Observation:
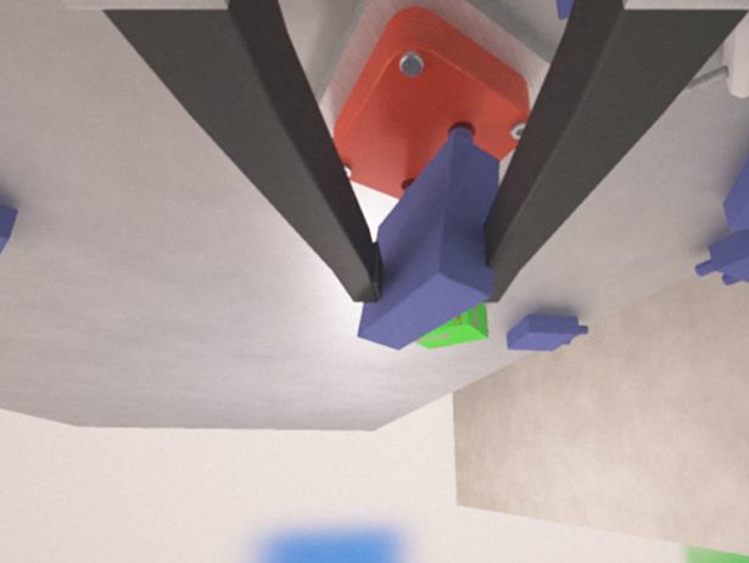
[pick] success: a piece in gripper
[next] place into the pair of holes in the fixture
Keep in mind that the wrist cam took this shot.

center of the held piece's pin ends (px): (435, 167)
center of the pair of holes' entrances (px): (435, 161)
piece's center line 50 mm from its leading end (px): (419, 286)
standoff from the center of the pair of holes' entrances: 2.9 mm
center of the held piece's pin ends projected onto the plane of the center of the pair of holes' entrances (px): (435, 161)
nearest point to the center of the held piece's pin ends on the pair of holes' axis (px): (435, 167)

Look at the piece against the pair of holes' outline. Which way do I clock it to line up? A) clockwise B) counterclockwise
A

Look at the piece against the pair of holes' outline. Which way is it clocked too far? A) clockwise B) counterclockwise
B

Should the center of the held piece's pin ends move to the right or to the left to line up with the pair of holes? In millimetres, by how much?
left, 0.1 mm

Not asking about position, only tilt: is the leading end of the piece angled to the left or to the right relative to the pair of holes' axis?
right

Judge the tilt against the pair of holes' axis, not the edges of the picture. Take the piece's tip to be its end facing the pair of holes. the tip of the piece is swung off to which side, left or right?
right

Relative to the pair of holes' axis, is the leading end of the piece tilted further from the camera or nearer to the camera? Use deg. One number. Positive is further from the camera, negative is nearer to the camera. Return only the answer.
6

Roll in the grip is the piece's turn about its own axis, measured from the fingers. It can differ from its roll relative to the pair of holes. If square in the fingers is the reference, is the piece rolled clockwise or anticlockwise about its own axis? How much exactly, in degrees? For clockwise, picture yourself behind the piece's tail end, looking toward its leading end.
clockwise, 31 deg
